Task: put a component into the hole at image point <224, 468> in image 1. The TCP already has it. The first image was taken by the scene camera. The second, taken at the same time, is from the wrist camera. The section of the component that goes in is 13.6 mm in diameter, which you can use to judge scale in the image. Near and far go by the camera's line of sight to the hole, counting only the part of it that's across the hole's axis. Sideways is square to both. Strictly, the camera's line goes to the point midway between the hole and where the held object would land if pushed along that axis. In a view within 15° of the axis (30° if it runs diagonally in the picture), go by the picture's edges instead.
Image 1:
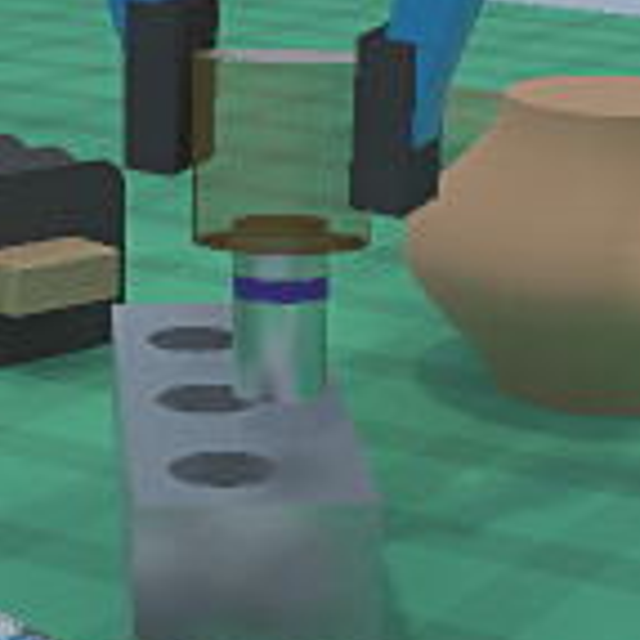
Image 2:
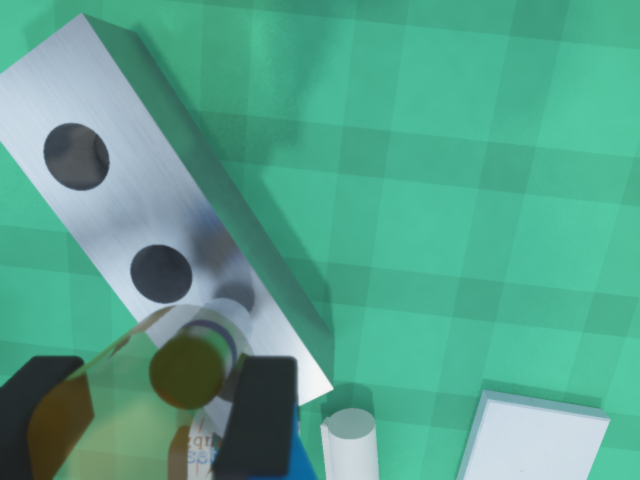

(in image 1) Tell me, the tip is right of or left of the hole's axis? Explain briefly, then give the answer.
Tip at (279, 394), hole at (224, 468)
Gap along the axis ≈ 5.9 mm
Pushed straight in, it lands at (278, 432)
Its miss has a component of 54.0 px right
Scale that way ≈ 7.07 px/mm
Offset = 54.0 / 7.07 = 7.6 mm
So: Right
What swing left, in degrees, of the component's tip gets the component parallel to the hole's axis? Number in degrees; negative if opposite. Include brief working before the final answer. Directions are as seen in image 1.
Tip at (279, 394)
30 mm back along its center line: (281, 187)
If it were straight, that would be at (282, 191)
The difference has a component of 0.5 px left
At about 7.08 px/mm, that's 0.5 / 7.08 = 0.1 mm
Its tail end leans asin(0.1 / 30) = 0° that way
So: 0
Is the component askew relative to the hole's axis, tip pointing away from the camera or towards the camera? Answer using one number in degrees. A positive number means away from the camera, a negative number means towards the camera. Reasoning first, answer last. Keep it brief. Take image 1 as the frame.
If it were straight, the component would be seen about 73° from end-on
It's seen about 78° from end-on
Its tail end leans 78 - 73 = 5° away from the camera, so its tip points towards the camera
So: -5
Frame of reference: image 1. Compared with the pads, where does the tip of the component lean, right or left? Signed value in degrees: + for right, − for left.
5
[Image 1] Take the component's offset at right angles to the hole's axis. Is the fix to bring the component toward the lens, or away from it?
Toward the lens, 16.4 mm.
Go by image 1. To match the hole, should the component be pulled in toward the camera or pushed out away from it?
Pulled in
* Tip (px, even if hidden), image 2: (225, 324)
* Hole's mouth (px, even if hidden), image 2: (235, 377)
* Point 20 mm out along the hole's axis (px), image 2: (215, 429)
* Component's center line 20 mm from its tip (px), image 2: (194, 363)
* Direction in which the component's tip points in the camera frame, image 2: [0.09, -0.20, 0.98]
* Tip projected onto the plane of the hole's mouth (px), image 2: (231, 314)
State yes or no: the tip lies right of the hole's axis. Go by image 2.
No
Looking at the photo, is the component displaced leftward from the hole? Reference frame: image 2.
Yes
